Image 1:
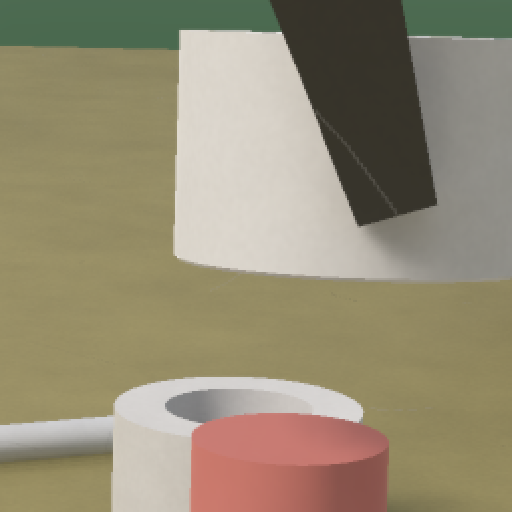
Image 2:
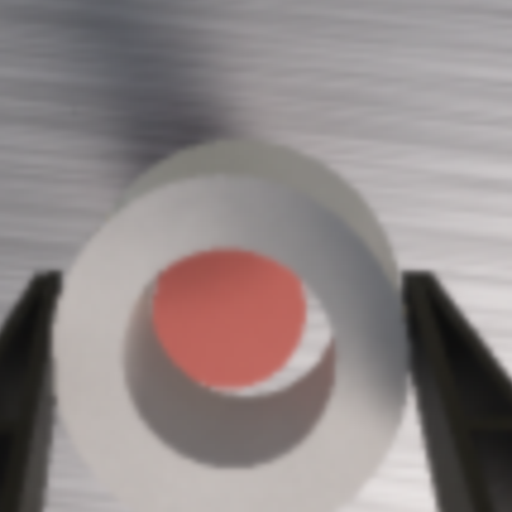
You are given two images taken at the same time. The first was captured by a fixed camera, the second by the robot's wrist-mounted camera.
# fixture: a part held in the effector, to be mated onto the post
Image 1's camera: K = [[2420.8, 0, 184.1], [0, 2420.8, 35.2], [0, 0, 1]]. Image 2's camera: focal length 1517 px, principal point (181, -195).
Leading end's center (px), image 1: (360, 262)
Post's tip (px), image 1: (290, 438)
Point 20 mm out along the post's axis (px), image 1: (296, 217)
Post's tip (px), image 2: (229, 310)
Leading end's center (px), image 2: (243, 298)
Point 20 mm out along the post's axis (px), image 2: (233, 365)
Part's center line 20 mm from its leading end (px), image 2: (228, 358)
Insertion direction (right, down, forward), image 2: [0.01, 0.05, 1.00]
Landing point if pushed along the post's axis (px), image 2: (239, 260)
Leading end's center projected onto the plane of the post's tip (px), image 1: (354, 443)

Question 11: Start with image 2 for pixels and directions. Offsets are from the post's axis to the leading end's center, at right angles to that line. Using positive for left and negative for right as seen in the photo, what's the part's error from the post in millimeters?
-1.1 mm

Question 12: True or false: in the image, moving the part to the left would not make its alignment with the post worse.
True

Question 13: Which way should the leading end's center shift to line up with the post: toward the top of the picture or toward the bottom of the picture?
Down

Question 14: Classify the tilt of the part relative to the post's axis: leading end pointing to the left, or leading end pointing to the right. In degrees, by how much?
Right, 6 degrees
